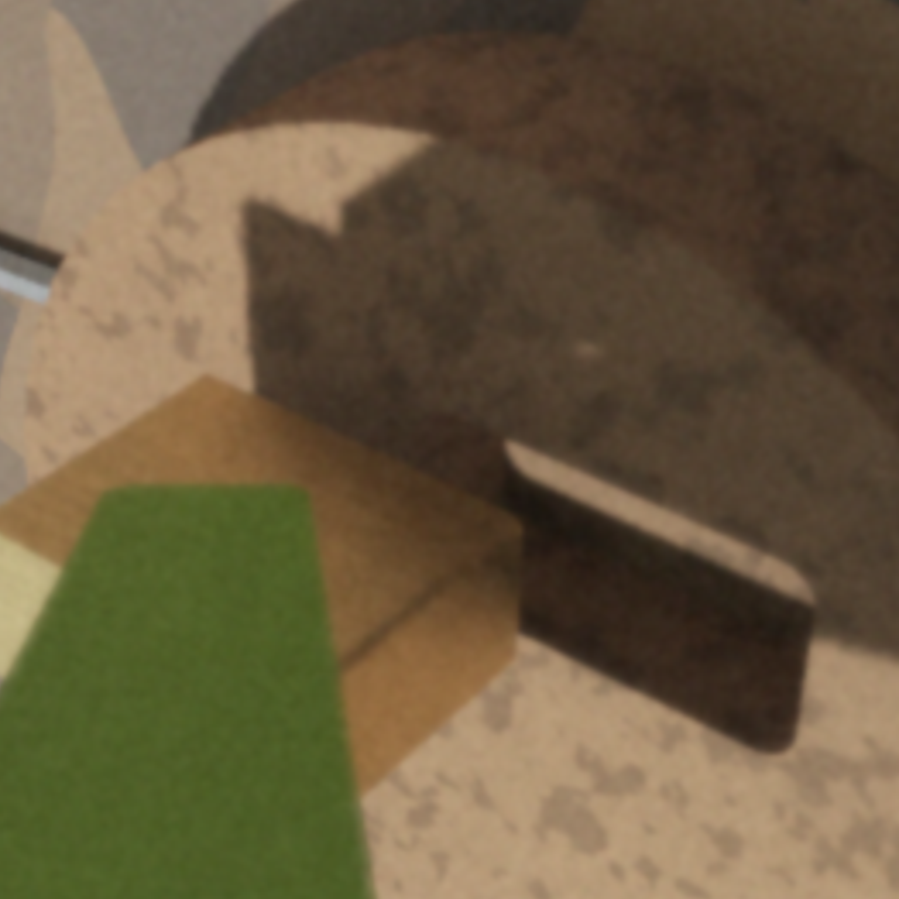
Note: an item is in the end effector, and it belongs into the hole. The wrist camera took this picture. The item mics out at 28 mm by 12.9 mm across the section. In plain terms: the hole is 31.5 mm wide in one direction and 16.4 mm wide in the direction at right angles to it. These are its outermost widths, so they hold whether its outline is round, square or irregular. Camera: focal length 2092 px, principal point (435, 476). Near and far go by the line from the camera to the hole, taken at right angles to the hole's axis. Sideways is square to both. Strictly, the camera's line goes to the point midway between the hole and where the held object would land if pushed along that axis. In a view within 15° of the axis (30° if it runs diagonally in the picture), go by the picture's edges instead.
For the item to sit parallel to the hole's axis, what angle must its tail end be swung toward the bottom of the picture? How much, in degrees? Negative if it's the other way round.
0
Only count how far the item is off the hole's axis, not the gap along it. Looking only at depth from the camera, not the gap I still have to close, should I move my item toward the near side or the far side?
Toward the near side.
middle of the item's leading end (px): (354, 516)
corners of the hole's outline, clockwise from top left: (416, 399), (821, 578), (791, 769), (415, 582)
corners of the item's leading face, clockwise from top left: (199, 368), (523, 518), (515, 669), (207, 514)
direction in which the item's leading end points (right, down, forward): [0.60, -0.46, 0.65]
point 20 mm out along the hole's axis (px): (419, 745)
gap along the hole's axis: 6.0 mm
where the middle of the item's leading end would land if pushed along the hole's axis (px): (407, 475)
